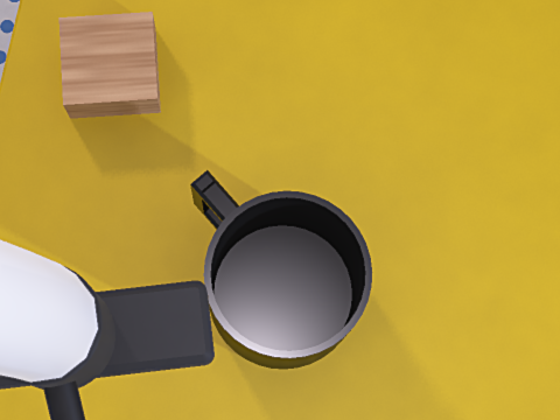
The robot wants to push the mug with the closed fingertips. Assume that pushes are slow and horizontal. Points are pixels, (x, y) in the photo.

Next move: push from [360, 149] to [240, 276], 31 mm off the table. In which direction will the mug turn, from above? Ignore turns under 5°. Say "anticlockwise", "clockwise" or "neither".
anticlockwise
